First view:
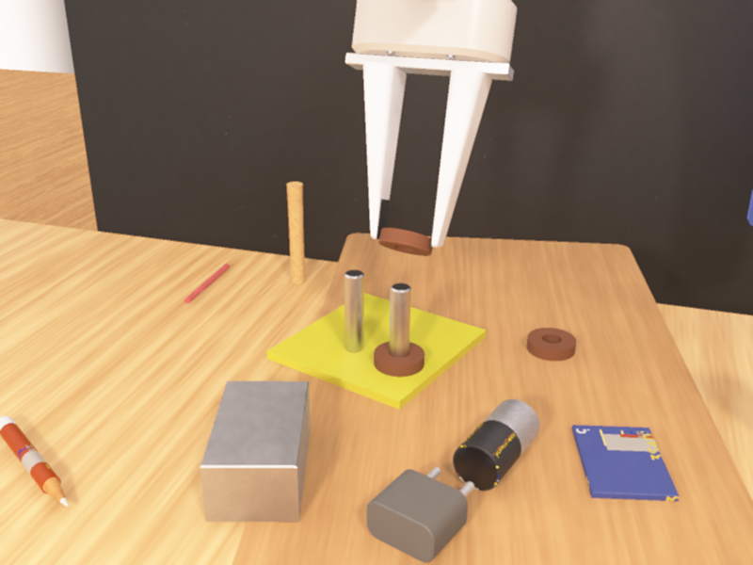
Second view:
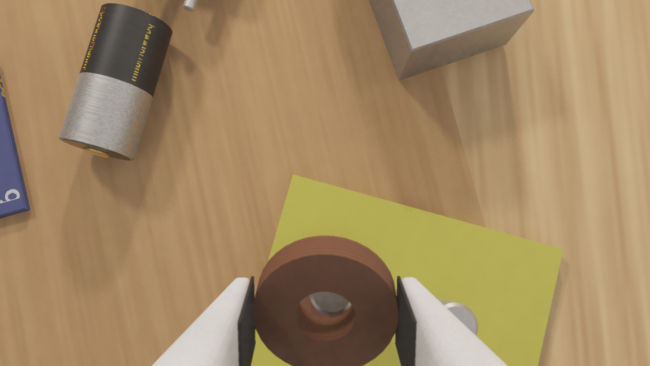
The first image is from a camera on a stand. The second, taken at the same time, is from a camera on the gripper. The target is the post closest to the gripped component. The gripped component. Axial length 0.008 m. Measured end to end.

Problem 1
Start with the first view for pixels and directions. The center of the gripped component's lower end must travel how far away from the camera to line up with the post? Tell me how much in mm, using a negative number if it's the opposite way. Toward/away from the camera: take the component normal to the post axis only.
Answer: 0.8
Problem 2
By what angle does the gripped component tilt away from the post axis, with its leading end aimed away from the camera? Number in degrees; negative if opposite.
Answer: -31
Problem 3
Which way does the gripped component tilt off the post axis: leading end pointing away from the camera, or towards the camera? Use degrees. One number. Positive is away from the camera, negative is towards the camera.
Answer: -31
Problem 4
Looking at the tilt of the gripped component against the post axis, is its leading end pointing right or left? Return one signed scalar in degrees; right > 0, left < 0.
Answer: -12
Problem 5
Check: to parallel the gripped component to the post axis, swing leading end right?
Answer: yes
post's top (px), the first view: [400, 286]
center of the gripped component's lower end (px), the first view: [404, 248]
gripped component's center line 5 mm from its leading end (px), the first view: [406, 240]
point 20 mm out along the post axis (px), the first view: [401, 255]
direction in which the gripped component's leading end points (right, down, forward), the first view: [-0.23, 0.97, -0.10]
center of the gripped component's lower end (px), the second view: [326, 294]
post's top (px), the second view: [332, 291]
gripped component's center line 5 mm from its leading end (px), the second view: [325, 308]
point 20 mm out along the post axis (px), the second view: [334, 295]
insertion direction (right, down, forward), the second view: [-0.01, 0.14, 0.99]
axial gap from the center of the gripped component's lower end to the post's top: 24.7 mm
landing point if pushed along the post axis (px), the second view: [325, 290]
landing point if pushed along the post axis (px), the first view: [403, 287]
